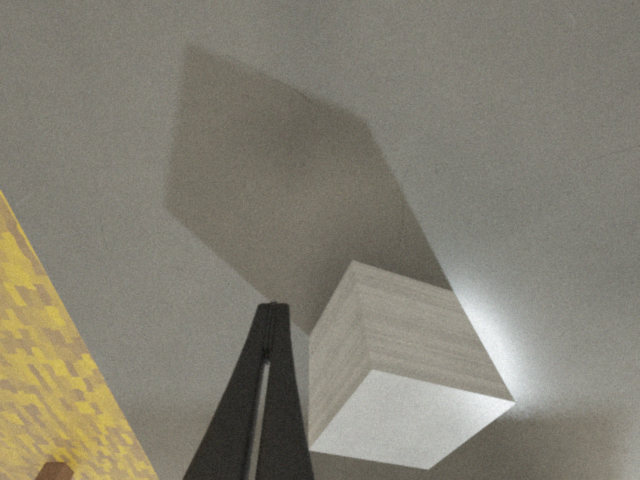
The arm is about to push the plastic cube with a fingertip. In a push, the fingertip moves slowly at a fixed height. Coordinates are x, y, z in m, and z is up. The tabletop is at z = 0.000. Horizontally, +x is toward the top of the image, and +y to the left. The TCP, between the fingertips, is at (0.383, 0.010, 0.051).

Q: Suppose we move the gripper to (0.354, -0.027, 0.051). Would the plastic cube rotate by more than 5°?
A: Yes.
